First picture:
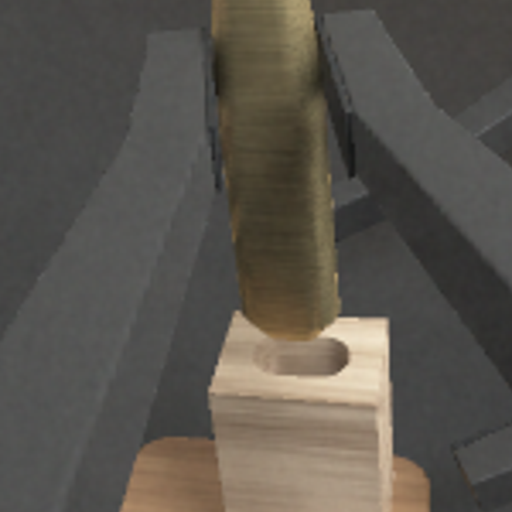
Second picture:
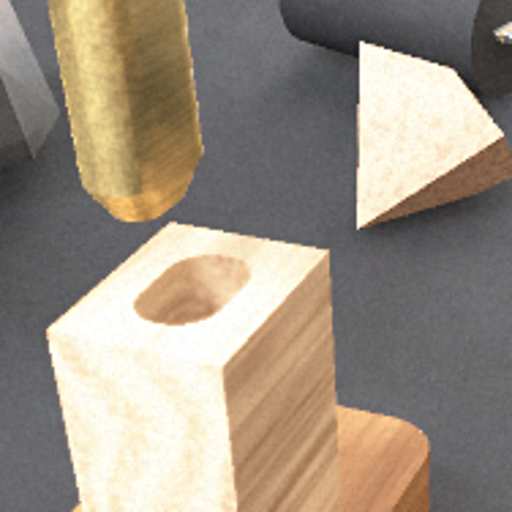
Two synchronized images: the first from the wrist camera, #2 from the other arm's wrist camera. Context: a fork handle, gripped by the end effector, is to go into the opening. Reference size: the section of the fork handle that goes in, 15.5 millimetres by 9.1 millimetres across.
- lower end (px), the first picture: [292, 329]
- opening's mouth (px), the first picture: [300, 355]
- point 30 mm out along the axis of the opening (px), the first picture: [287, 203]
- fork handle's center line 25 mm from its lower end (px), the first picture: [279, 197]
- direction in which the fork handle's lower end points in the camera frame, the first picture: [0.10, 0.87, 0.48]
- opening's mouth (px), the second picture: [193, 288]
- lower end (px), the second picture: [149, 203]
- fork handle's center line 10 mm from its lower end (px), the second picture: [134, 108]
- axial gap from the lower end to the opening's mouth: 9 mm
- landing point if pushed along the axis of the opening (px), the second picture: [160, 281]
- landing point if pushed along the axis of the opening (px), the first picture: [296, 372]

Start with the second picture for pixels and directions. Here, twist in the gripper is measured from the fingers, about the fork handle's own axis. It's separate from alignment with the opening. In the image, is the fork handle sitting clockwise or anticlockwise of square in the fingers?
clockwise

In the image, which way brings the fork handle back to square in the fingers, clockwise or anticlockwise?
anticlockwise

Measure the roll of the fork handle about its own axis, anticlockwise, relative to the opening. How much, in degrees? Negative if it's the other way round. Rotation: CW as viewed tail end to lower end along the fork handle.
-3

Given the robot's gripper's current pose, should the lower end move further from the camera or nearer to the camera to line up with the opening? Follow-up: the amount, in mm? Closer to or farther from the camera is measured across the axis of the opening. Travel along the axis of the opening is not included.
2 mm nearer

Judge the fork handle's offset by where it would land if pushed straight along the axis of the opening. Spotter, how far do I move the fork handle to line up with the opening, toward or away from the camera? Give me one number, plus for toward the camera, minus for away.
+2 mm

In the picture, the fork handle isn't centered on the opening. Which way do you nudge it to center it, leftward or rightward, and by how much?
Rightward, 4 mm

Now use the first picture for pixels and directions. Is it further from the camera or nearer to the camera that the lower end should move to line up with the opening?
further
